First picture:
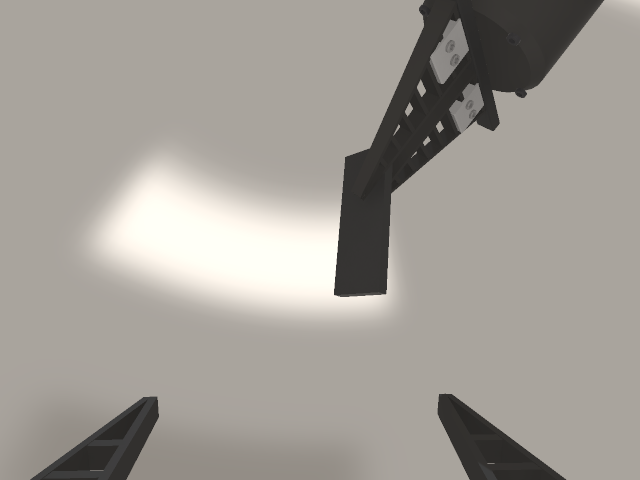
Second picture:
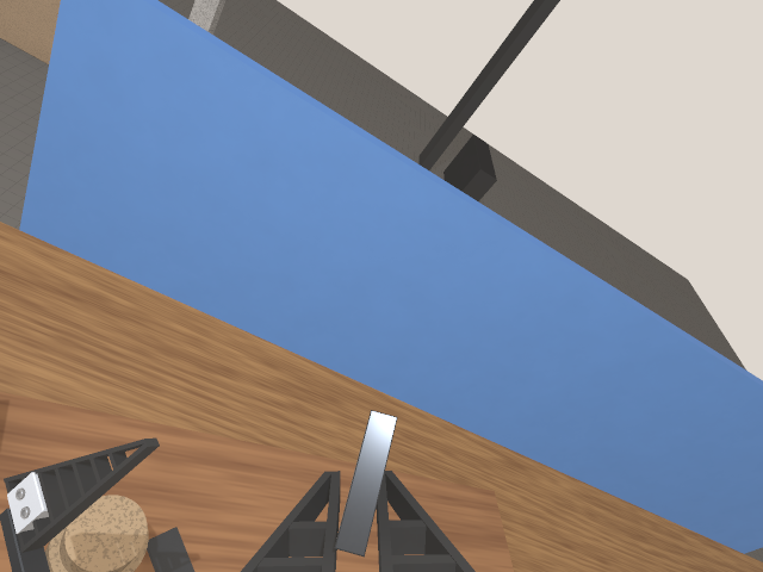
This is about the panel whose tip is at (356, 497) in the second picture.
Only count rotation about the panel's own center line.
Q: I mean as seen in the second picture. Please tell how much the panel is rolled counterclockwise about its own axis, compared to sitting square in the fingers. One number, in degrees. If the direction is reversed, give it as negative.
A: -15

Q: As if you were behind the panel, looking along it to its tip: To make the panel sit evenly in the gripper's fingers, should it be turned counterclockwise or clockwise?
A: counterclockwise

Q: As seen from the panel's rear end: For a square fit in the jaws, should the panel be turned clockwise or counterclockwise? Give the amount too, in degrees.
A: 15° counterclockwise

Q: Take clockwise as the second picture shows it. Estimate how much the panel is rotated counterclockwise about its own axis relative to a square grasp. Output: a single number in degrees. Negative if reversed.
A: -15
